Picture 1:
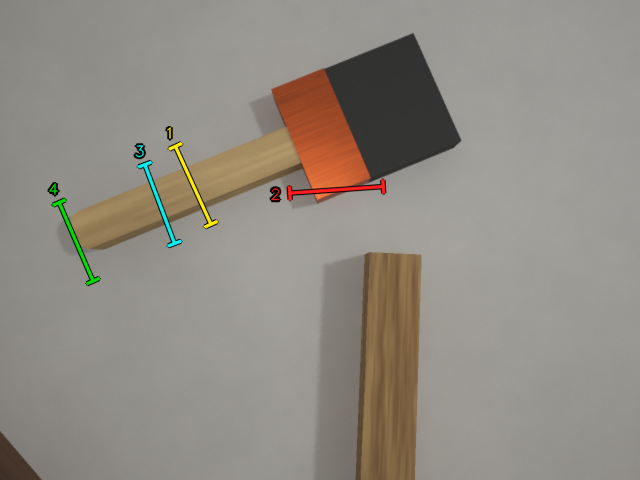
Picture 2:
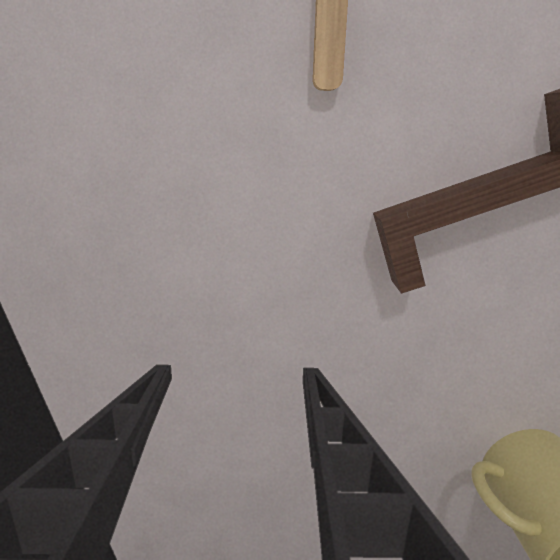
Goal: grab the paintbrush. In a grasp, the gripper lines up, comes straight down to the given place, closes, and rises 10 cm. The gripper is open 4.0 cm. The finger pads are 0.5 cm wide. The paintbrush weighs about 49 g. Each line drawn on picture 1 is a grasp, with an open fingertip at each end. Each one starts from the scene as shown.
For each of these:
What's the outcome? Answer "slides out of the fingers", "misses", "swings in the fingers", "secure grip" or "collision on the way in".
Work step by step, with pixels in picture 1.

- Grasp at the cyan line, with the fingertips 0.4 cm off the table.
Open fingertips: (144, 164) and (174, 243)
Way in: clear.
The fingers overlap it by 0.8 cm from their tips.
Width at the pads: 1.7 cm
Once gripped, the pads press on it head-on.
Weight: about 49 g
Center of mass: (300, 145), 7.1 cm horizontally from the middle of where it's gripped
The pads can hold that.
Answer: secure grip

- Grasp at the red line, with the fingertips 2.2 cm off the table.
Open fingertips: (289, 193) and (383, 186)
Way in: clear.
Between the pads: nothing. They close 0.9 cm short of it.
Answer: misses
